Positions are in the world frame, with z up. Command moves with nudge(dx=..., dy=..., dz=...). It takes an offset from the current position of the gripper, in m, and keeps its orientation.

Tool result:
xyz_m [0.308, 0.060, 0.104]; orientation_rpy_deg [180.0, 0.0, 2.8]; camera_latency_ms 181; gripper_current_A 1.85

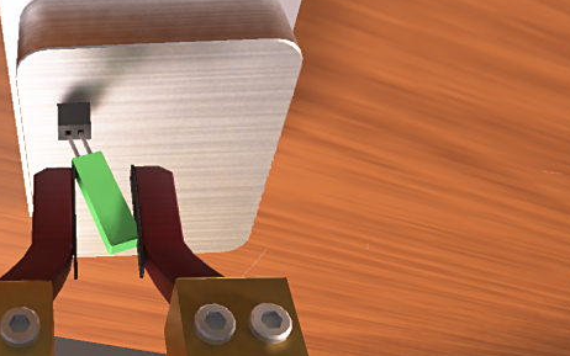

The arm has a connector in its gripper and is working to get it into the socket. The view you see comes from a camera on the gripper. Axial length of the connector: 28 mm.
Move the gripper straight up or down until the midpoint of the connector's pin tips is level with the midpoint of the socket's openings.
nudge(dx=0.000, dy=0.000, dz=-0.001)
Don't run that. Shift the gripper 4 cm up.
nudge(dx=0.000, dy=0.000, dz=0.040)
